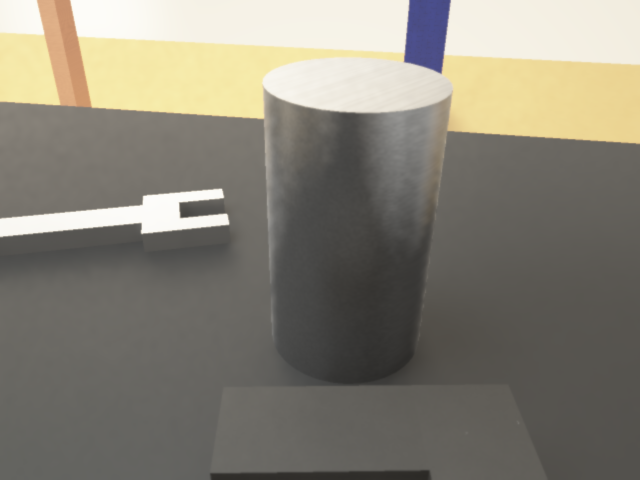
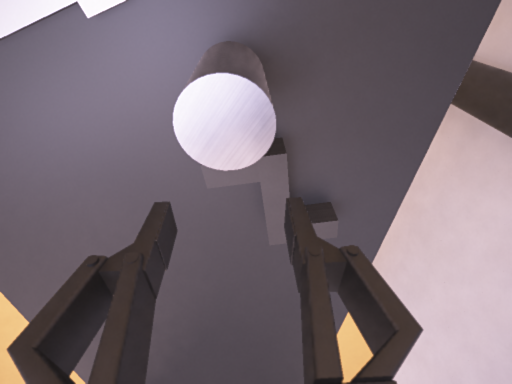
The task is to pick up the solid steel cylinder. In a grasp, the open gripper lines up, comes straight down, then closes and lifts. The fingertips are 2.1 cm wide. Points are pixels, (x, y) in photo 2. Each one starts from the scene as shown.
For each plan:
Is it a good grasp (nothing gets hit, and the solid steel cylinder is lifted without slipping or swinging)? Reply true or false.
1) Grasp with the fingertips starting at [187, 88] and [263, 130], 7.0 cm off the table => false
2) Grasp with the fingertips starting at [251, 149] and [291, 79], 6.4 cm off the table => false
